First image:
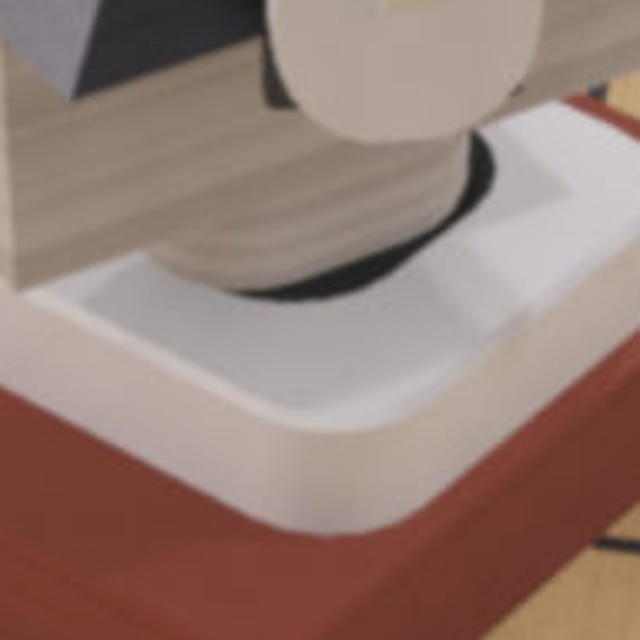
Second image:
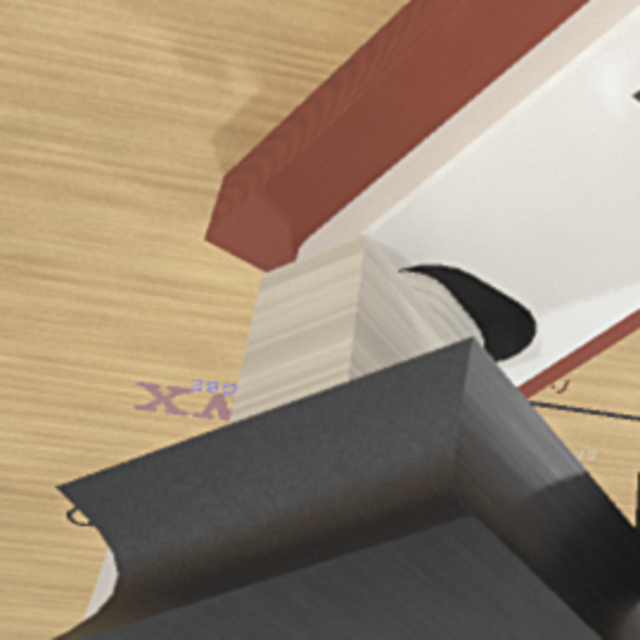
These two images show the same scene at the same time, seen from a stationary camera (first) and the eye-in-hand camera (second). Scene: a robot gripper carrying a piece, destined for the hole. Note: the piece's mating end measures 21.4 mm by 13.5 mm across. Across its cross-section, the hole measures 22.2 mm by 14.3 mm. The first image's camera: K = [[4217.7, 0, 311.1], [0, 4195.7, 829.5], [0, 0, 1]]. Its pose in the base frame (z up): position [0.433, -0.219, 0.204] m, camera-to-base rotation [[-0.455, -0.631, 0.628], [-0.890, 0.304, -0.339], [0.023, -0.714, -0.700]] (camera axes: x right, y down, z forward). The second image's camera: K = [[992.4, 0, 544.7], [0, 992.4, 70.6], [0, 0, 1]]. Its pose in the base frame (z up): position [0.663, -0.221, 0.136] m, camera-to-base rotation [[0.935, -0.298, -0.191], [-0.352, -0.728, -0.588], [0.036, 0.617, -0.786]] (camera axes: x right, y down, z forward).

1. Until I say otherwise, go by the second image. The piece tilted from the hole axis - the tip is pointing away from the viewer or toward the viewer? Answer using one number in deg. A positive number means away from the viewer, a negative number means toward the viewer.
+1
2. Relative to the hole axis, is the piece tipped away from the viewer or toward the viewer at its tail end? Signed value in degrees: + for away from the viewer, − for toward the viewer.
-1
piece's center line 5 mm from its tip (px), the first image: (296, 135)
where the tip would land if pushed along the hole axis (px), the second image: (418, 306)
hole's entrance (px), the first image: (328, 193)
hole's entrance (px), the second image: (456, 317)
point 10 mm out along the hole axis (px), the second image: (453, 382)
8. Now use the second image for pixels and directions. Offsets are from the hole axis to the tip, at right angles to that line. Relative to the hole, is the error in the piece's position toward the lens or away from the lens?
Toward the lens
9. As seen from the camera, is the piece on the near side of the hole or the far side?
near
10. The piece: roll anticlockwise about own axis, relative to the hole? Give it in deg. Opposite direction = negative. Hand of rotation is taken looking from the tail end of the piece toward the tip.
-20
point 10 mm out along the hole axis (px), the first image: (332, 55)
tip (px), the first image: (297, 205)
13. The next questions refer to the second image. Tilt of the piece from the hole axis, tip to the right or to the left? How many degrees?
left, 1°
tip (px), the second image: (417, 323)
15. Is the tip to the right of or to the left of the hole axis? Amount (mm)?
left, 5 mm
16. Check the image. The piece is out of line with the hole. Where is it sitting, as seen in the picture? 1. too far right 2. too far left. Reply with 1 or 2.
2
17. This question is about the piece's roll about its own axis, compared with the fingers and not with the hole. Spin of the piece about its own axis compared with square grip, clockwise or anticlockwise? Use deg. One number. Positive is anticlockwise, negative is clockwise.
+24
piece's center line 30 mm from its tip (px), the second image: (404, 553)
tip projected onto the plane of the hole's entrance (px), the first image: (296, 242)
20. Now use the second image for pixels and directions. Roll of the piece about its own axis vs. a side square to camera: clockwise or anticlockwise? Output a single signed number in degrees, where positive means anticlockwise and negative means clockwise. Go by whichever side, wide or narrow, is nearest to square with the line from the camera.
+32
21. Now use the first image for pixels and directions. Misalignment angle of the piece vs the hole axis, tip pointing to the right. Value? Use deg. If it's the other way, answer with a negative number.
+1
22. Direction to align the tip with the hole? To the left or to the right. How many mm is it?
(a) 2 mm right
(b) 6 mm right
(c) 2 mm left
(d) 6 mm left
a
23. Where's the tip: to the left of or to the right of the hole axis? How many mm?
left, 2 mm
